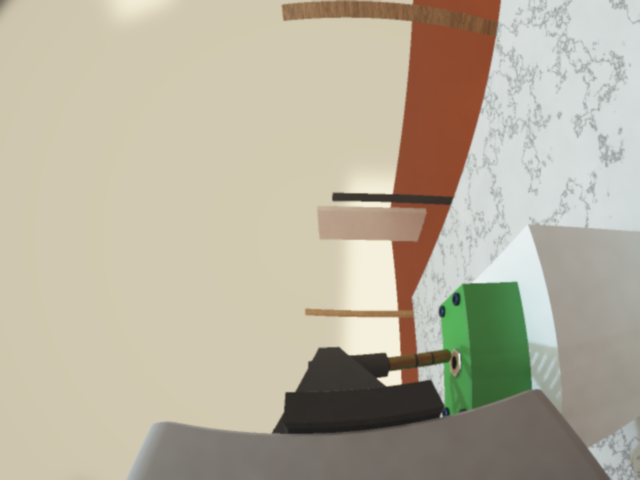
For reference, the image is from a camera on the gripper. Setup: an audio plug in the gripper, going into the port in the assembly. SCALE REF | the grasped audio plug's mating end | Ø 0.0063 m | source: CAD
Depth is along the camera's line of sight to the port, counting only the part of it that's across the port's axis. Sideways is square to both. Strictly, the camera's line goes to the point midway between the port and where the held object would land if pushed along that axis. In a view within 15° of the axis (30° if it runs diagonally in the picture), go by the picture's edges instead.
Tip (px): (449, 355)
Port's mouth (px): (454, 362)
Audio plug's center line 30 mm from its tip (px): (385, 364)
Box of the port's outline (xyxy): [451, 355, 457, 369]
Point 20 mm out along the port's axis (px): (412, 365)
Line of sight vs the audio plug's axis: 63.0°
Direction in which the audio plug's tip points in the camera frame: [1.00, -0.03, 0.03]
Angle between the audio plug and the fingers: 90.0°
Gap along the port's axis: 3.0 mm
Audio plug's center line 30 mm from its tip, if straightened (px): (384, 358)
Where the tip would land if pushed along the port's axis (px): (455, 354)
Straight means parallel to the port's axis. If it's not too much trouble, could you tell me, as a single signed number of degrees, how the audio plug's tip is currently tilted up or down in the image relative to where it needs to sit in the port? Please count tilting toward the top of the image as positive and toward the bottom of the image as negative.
+5.5°
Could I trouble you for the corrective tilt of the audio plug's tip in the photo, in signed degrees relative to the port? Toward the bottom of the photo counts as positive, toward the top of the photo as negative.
+5.5°
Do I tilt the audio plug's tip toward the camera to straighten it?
Yes.
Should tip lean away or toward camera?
toward
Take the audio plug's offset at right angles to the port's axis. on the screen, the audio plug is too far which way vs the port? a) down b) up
b
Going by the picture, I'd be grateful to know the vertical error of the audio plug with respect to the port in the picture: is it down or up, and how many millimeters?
Up, 3.7 mm
